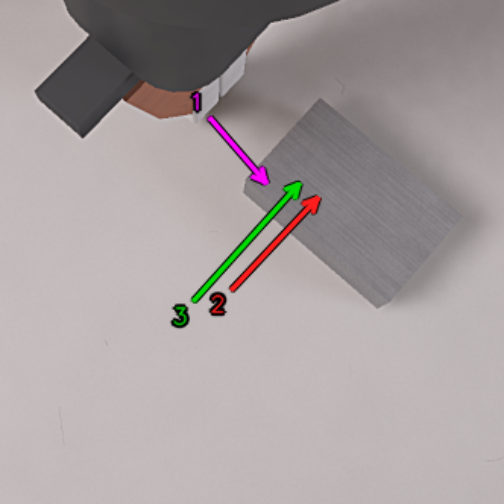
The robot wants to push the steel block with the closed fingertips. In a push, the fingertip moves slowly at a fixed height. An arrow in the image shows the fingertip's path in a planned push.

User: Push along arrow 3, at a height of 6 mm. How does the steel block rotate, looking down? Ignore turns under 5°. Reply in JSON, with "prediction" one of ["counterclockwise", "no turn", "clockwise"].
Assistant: {"prediction": "clockwise"}
